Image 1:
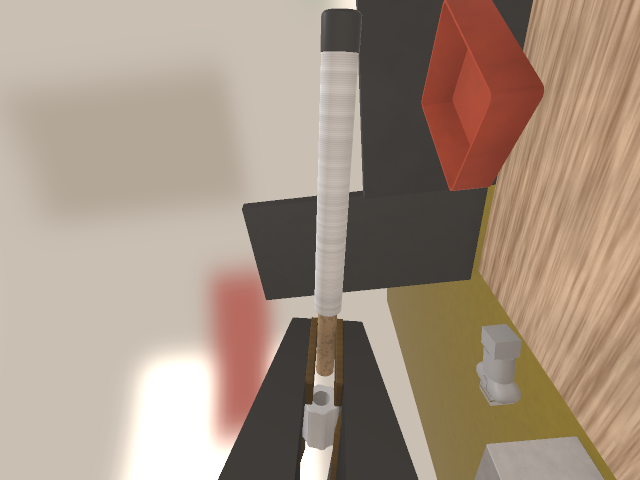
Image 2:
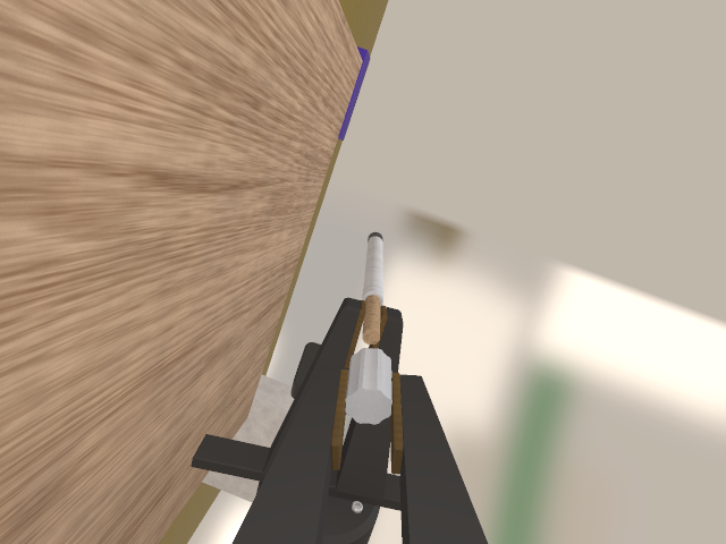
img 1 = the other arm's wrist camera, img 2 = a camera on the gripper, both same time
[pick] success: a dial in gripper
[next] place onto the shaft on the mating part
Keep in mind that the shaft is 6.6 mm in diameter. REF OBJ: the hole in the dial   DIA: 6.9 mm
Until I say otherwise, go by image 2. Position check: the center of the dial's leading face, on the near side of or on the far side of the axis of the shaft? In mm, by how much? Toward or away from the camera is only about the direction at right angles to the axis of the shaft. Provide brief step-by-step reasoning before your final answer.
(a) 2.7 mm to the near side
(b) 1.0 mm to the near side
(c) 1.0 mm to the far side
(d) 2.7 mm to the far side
Leading end at (370, 363), shaft at (371, 337)
Gap along the axis ≈ 12.3 mm
Pushed straight on, it lands at (371, 343)
Its miss has a component of 6.2 px to the far side
Scale that way ≈ 2.33 px/mm
Offset = 6.2 / 2.33 = 2.7 mm
=> d
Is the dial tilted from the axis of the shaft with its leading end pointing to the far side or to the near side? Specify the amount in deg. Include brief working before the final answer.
If it were straight, the dial would be seen about 37° from end-on
It's seen about 39° from end-on
Its rear end leans 39 - 37 = 2° to the far side, so its leading end points to the near side
=> 2 degrees to the near side
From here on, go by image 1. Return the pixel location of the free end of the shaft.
(324, 369)
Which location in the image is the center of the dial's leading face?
(321, 398)
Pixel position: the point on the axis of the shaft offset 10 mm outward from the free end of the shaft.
(323, 388)
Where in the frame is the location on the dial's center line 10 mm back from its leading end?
(320, 416)
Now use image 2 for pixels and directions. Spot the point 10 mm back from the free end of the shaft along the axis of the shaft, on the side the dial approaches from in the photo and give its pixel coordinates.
(370, 353)
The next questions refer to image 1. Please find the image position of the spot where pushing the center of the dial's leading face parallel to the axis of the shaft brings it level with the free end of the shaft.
(322, 374)
